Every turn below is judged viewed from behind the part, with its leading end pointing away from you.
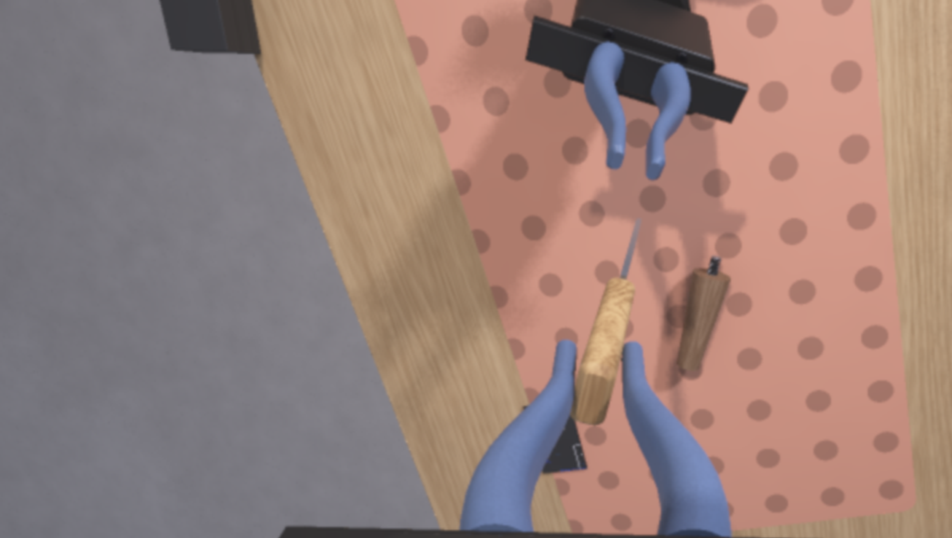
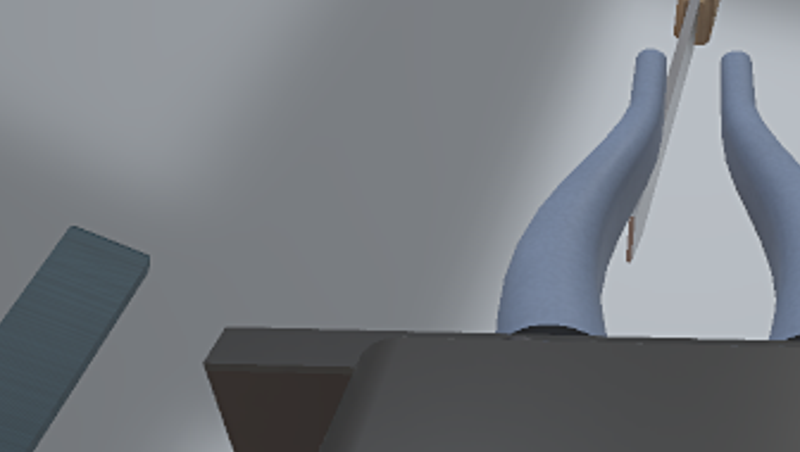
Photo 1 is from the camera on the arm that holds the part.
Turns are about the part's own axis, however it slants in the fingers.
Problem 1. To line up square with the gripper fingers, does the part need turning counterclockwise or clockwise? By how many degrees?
11° counterclockwise

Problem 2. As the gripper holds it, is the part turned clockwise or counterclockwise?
Clockwise
